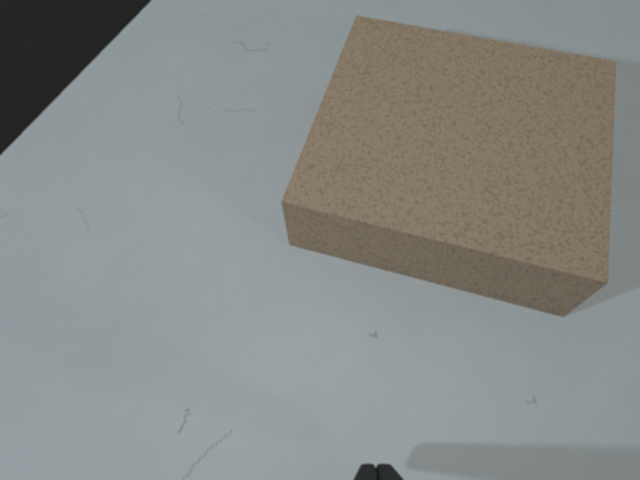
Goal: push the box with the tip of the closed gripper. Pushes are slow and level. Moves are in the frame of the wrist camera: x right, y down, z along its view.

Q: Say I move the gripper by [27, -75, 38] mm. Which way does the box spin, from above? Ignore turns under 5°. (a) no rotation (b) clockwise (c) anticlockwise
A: a
